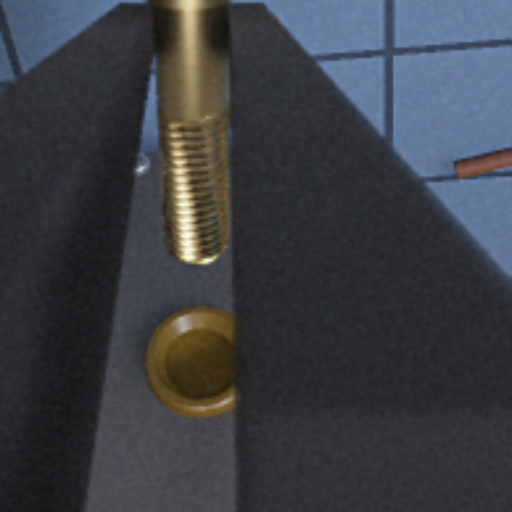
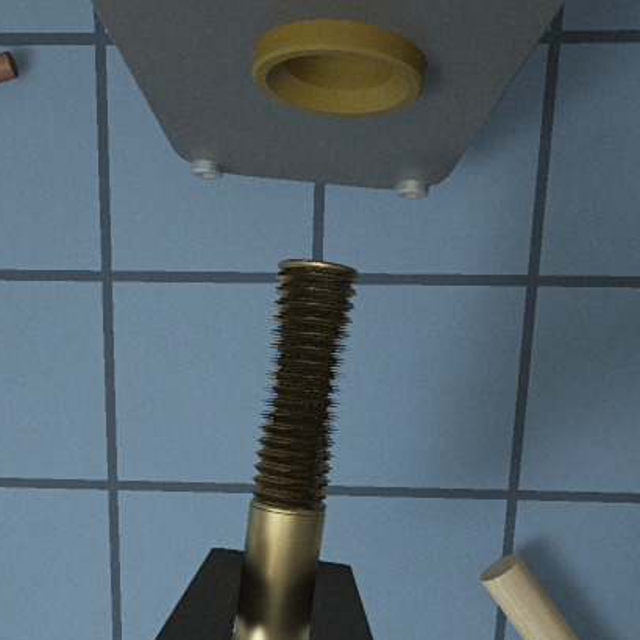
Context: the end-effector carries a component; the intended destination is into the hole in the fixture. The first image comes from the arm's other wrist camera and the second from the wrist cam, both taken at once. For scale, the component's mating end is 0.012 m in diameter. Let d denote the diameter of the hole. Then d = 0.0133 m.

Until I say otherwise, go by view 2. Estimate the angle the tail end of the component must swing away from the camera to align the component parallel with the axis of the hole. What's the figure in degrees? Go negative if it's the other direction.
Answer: -1

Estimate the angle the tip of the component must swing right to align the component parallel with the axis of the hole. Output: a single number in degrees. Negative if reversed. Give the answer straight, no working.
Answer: -1

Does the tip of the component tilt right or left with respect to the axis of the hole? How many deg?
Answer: right, 1 degree

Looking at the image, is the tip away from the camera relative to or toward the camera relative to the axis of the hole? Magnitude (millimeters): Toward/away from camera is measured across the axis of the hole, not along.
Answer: away, 10.4 mm

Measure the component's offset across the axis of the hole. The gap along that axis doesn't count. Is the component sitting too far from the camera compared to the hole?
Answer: Yes

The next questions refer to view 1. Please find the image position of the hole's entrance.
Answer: (200, 353)

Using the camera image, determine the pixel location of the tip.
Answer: (196, 240)

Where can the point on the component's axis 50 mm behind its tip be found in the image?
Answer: (190, 16)

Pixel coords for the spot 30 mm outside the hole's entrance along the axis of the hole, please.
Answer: (194, 247)

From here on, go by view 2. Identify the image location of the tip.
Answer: (318, 266)

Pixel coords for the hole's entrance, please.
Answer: (336, 86)

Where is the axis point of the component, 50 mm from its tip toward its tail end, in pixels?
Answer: (275, 604)

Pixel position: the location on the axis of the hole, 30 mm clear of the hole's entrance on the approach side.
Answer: (308, 343)

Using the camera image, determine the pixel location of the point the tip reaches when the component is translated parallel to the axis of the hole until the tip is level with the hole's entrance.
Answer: (335, 117)

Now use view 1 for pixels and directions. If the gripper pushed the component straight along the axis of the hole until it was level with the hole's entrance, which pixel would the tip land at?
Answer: (199, 304)
